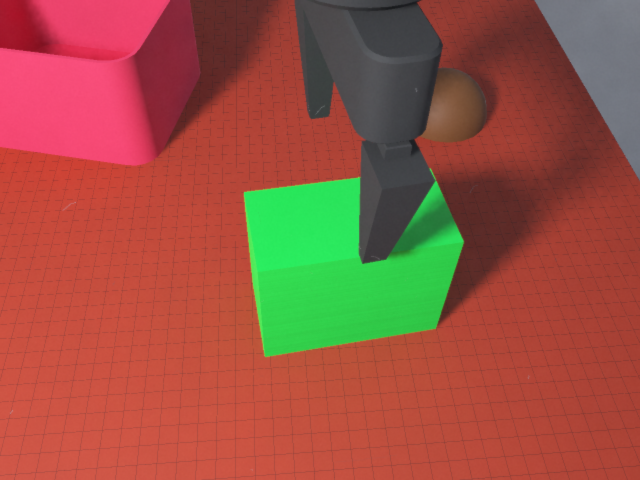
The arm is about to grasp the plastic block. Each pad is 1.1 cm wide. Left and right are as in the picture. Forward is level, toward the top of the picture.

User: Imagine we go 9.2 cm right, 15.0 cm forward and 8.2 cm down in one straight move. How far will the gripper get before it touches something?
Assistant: About 2.2 cm
